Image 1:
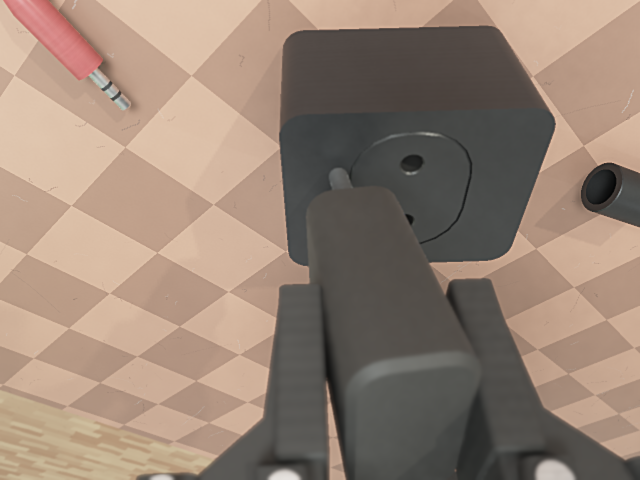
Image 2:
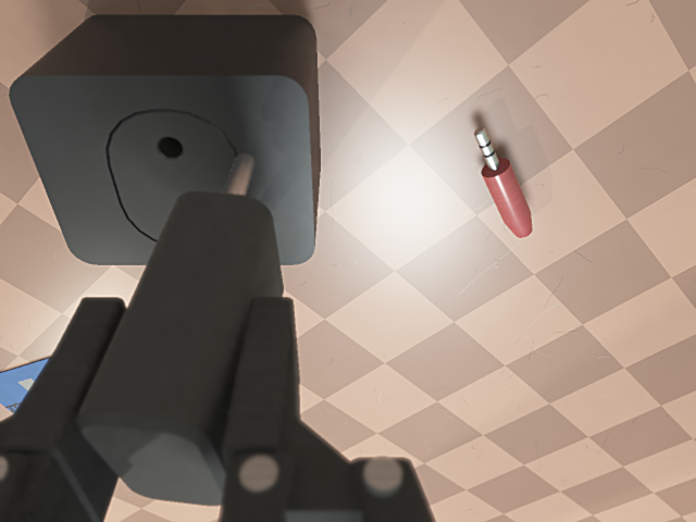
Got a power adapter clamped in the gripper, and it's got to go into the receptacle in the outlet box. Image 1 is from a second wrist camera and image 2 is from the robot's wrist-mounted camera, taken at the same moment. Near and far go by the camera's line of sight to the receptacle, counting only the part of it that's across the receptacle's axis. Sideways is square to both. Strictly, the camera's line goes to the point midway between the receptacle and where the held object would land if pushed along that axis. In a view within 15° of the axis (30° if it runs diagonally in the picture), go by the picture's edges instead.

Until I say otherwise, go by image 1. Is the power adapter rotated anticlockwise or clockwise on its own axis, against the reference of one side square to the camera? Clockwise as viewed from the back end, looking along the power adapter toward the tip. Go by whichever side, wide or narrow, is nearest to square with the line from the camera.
clockwise
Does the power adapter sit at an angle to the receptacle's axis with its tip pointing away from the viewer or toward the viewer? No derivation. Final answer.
away
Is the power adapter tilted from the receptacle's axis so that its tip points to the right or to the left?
left
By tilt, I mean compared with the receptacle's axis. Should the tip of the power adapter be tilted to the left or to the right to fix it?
The tip should be tilted to the right.
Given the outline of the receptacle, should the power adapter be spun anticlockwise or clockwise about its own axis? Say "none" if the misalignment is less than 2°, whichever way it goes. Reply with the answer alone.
none
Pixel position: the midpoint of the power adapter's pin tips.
(337, 209)
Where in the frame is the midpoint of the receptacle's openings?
(407, 195)
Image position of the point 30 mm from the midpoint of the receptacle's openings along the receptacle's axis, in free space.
(428, 289)
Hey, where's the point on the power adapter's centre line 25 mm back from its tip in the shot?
(358, 274)
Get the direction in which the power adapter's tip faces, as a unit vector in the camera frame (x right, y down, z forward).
[-0.14, -0.58, 0.80]
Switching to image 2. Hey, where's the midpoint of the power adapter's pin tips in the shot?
(252, 193)
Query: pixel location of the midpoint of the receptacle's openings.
(178, 185)
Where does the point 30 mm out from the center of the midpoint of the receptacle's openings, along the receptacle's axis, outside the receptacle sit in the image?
(142, 269)
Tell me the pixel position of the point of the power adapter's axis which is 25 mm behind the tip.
(224, 279)
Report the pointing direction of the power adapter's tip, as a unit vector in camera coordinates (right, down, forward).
[0.11, -0.75, 0.65]
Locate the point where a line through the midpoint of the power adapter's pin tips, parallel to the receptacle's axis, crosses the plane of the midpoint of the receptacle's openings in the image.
(254, 183)
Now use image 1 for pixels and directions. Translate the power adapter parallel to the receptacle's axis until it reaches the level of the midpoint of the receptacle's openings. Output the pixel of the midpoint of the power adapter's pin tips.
(337, 198)
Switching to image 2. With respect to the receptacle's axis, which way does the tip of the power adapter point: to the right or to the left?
right
